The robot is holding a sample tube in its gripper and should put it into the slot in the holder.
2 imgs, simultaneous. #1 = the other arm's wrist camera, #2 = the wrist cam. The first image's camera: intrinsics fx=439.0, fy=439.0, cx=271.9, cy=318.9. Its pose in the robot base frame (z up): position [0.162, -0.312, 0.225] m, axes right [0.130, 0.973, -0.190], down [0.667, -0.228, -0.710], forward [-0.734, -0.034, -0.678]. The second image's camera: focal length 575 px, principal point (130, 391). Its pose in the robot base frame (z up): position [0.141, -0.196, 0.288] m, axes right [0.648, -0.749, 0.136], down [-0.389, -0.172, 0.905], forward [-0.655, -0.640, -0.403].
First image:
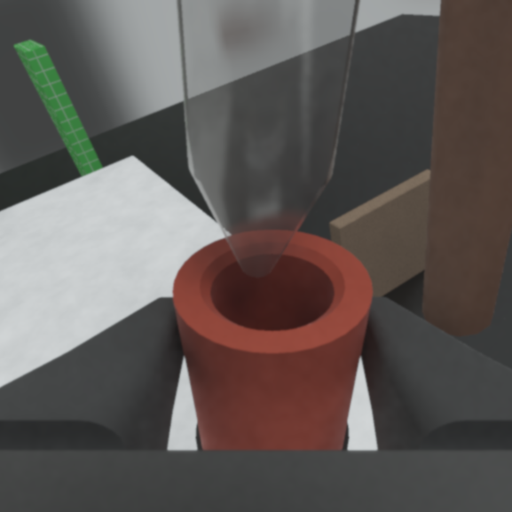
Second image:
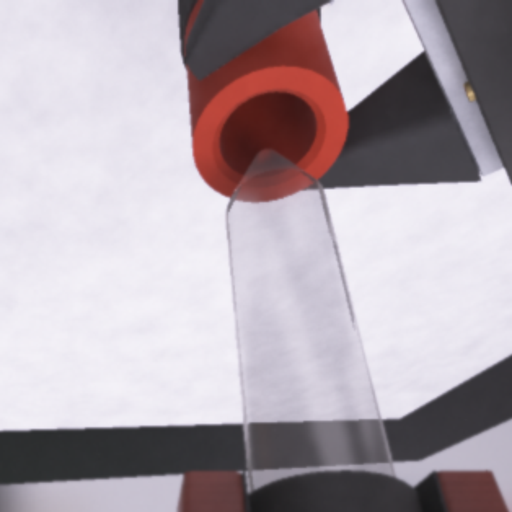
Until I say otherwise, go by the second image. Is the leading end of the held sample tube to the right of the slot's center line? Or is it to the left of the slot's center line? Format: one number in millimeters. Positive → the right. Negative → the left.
-1.3

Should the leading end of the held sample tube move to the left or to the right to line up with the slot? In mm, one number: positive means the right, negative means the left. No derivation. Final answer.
+1.3

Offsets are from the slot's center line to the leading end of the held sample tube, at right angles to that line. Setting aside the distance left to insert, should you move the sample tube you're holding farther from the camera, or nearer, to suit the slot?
Nearer

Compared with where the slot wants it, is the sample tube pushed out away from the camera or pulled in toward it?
Pushed out

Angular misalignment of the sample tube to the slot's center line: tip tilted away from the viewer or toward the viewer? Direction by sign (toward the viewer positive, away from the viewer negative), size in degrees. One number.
-3.5

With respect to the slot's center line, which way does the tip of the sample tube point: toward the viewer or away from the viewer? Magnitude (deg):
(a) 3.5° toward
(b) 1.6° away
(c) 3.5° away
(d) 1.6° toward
c

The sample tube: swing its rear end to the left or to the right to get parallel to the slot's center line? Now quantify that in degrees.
0.2° right
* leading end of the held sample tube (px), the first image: (256, 267)
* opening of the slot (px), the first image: (272, 281)
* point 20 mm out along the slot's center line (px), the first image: (272, 192)
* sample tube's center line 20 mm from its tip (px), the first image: (260, 179)
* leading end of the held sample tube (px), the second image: (266, 159)
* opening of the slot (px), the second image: (268, 142)
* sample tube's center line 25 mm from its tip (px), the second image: (276, 217)
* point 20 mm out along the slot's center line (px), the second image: (277, 191)
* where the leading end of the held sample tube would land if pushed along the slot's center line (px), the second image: (265, 155)
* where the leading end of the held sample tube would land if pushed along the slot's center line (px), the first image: (256, 273)

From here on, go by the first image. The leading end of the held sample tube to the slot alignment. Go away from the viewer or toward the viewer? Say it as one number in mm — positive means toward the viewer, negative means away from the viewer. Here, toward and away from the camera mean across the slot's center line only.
+2.8
